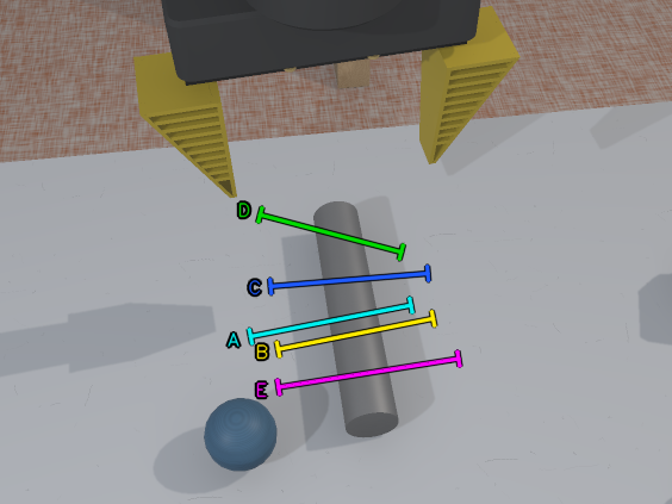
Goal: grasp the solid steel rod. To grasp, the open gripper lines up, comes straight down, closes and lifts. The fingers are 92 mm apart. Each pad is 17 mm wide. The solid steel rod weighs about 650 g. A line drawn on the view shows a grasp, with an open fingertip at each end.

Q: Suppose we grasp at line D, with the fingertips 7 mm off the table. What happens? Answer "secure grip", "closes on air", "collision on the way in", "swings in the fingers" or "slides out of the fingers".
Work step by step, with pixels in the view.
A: Open fingertips: [260, 214] and [401, 252]
Way in: clear.
The fingers overlap it by 20 mm from their tips.
Width at the pads: 35 mm
Once gripped, the pads press on it about 15° from head-on.
Weight: about 650 g
Center of mass: [352, 311], 61 mm horizontally from the middle of where it's gripped
That's more twist than the pads can resist.
Answer: swings in the fingers
